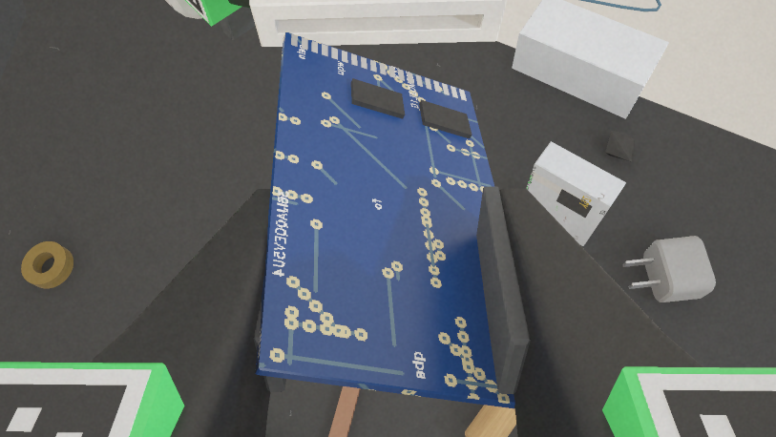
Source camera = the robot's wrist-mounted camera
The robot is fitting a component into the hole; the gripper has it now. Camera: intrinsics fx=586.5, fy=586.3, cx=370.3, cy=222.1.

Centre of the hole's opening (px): x=378, y=24
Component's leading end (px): x=380, y=65
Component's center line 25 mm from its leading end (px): x=390, y=150
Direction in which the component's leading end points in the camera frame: [-0.05, -0.76, 0.65]
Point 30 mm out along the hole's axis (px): x=381, y=150
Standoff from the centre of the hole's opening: 10 mm
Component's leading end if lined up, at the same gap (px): x=379, y=62
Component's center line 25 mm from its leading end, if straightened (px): x=383, y=175
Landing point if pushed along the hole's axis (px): x=380, y=28
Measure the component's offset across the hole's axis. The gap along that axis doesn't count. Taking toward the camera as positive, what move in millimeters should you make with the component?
1 mm
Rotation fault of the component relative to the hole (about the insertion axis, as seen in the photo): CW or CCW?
CW
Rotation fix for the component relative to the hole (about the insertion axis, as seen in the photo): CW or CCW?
CCW
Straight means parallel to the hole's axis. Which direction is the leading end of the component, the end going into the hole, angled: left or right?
left
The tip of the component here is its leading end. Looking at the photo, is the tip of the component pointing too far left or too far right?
It's pointing too far left.
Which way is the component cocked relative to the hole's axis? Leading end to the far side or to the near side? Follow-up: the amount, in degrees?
Far side, 16°
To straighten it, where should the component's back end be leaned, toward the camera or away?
It should be leaned away from the camera.
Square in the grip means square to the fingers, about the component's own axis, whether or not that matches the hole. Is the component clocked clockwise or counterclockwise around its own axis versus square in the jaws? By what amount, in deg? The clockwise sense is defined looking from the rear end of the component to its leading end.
Clockwise, 24°
